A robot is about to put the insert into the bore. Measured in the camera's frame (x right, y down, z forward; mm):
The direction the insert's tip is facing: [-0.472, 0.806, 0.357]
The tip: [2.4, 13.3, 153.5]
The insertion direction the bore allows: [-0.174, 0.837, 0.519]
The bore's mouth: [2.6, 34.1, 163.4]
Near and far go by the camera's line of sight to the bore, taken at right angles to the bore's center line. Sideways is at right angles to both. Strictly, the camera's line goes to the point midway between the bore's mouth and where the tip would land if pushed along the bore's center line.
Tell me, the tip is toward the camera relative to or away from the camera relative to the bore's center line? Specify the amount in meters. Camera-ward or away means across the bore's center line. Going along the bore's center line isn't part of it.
0.0018 m away
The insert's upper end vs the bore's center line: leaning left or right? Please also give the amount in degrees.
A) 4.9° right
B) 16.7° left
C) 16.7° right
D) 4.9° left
C
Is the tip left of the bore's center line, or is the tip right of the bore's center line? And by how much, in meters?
0.0046 m left
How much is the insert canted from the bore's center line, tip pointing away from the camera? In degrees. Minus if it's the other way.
-10.3
